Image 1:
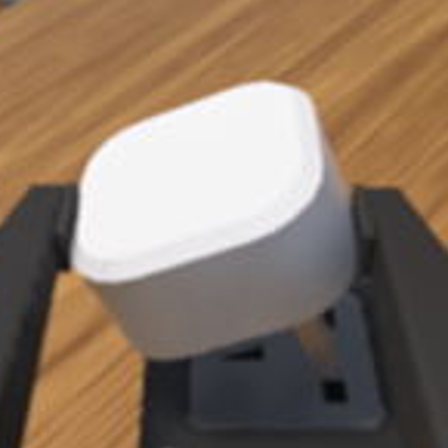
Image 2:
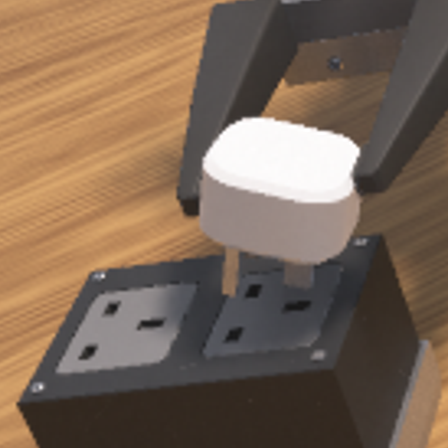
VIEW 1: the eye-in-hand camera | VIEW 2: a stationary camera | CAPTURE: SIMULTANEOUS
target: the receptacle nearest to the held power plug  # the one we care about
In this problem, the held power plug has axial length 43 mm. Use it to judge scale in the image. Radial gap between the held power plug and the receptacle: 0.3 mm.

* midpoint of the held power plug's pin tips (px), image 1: [276, 336]
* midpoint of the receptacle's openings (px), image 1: [280, 352]
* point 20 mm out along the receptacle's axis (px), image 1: [286, 271]
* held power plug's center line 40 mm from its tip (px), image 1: [192, 178]
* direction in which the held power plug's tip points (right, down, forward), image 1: [0.39, 0.66, 0.64]
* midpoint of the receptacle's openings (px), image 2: [273, 309]
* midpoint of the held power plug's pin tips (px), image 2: [273, 279]
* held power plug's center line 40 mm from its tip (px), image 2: [286, 161]
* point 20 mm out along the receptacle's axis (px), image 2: [251, 254]
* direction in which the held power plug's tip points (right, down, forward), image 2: [-0.17, 0.82, 0.54]
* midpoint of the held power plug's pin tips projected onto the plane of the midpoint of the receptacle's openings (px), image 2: [281, 300]
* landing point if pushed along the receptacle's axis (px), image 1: [274, 366]
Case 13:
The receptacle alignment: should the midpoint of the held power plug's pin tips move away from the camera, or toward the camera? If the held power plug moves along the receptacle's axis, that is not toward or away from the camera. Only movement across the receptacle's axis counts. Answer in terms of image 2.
toward
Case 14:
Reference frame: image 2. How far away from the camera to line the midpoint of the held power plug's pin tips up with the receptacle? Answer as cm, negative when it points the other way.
-0.30
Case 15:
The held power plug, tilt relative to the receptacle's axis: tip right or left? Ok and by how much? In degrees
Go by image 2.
left, 23 deg
